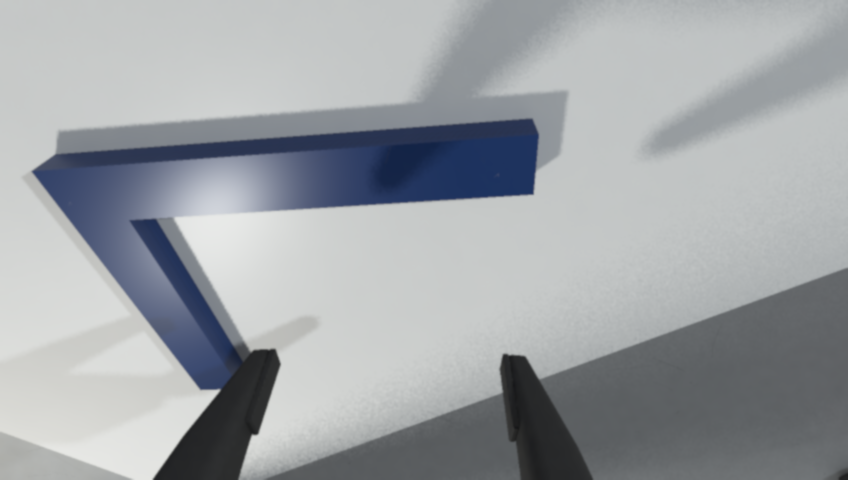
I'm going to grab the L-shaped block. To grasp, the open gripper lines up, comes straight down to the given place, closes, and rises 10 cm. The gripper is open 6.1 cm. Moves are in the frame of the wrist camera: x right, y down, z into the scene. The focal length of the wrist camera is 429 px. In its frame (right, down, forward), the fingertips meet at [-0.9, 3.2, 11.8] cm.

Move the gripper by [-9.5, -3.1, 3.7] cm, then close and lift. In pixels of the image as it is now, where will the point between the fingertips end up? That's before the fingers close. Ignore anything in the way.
[134, 244]

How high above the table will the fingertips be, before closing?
0.5 cm

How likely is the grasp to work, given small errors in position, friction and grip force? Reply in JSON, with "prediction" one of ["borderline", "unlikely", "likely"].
{"prediction": "likely"}
